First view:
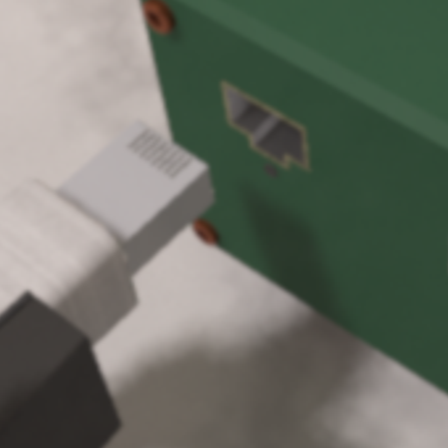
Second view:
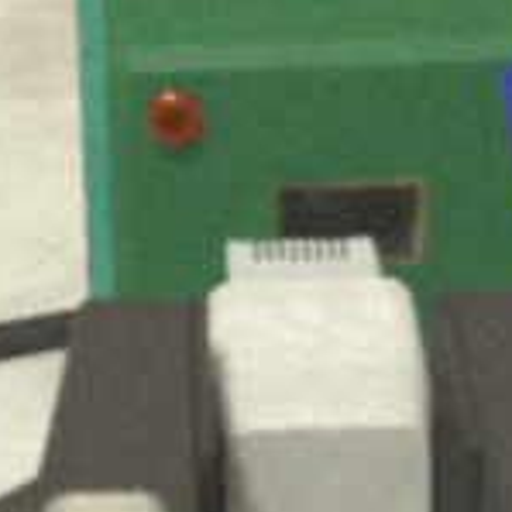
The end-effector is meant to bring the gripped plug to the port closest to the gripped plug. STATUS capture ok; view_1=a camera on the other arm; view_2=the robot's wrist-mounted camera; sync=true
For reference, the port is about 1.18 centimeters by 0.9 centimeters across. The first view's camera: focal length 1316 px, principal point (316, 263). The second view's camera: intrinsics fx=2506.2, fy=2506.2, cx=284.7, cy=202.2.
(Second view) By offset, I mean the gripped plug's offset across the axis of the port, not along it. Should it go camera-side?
No.
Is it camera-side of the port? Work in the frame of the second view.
Yes.
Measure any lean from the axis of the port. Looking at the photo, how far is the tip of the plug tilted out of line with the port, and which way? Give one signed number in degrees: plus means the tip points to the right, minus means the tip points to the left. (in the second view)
2.0°
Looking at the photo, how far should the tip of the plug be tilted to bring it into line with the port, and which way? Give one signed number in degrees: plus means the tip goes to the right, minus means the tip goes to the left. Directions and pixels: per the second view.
-2.0°
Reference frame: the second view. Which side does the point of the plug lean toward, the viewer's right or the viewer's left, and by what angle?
The viewer's right, 2.0°
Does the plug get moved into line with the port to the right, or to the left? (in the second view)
right
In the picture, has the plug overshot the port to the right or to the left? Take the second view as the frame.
It has overshot to the left.
